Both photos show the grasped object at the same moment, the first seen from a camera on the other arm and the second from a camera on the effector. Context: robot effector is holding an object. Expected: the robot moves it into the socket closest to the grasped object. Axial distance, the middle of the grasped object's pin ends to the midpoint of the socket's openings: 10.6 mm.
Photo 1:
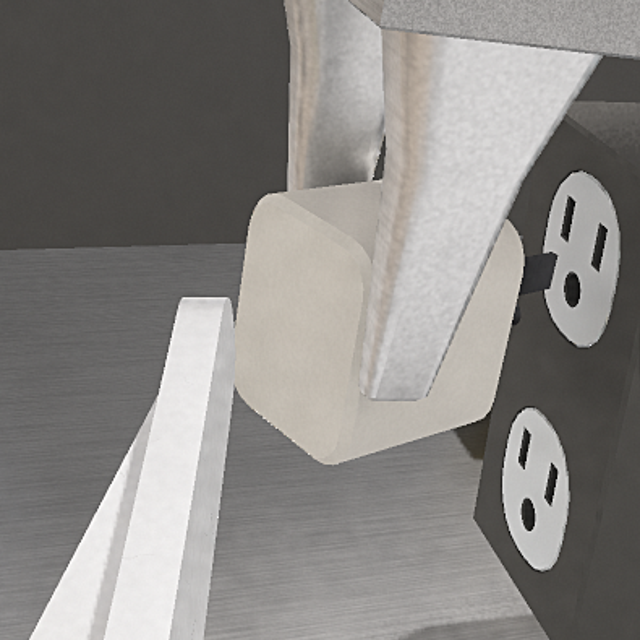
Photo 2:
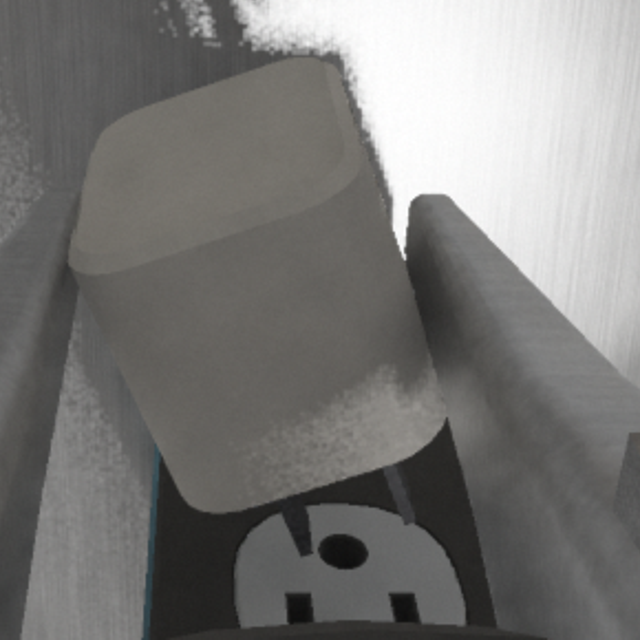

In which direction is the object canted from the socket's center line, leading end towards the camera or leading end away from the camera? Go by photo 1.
Away
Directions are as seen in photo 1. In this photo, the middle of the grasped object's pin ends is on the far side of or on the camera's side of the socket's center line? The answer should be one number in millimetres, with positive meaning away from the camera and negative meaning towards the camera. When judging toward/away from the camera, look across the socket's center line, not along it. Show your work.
Photo 1: leading end at [519, 282], socket at [578, 259]
Photo 2: leading end at [351, 492], socket at [348, 585]
Let g be the gap along the axis, d the offset away from photo 1's camera, and s the offset downward in photo 1
s ≈ 3.8 mm
In photo 1 it looks 10.2 mm out along the axis: 0.89 g + 0.46 d = 10.2
In photo 2 it looks -0.8 mm across the axis (right is positive): 0.8 d - 0.59 s = -0.8
Solving: g = 10.5 mm, d = 1.8 mm
=> 1.8
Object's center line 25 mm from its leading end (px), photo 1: [415, 304]
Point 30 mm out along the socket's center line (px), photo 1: [419, 262]
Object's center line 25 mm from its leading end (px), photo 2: [286, 332]
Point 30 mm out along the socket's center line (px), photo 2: [370, 375]
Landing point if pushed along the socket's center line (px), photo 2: [344, 561]
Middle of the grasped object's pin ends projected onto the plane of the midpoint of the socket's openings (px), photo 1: [573, 280]
